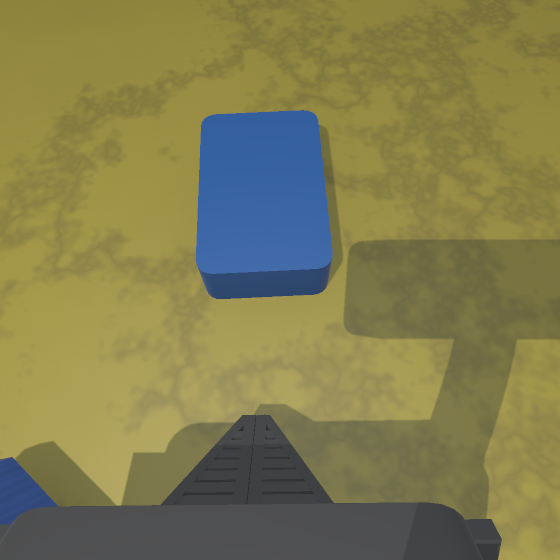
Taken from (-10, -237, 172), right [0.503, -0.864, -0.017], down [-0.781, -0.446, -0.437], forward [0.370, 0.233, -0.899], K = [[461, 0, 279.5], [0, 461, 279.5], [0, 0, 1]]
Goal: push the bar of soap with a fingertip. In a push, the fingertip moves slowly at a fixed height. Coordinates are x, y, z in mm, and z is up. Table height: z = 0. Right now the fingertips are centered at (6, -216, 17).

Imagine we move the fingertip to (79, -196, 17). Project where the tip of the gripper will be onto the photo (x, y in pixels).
(309, 230)

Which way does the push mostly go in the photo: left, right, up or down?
up

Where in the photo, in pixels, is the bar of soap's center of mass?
(263, 201)

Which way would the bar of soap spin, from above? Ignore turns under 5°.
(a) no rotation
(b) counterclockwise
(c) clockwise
b

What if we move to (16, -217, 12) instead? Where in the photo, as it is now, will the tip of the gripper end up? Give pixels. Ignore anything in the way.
(276, 400)

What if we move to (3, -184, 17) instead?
(172, 381)
